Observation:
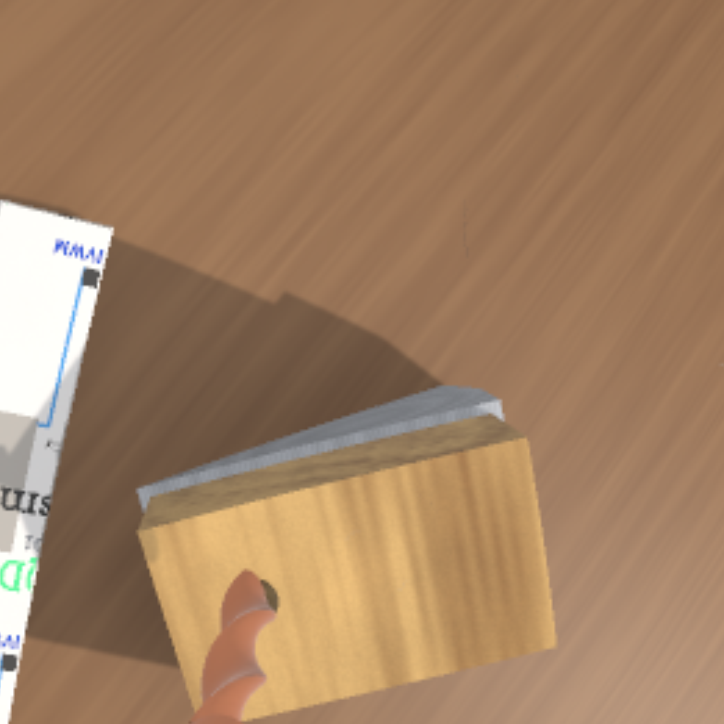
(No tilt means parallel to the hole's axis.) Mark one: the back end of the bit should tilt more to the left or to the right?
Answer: right

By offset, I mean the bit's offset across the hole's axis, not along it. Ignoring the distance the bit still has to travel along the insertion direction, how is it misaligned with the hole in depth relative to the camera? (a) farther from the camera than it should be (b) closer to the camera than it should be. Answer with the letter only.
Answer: b

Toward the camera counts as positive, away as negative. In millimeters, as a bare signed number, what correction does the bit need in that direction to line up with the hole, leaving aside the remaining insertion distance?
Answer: -4.5
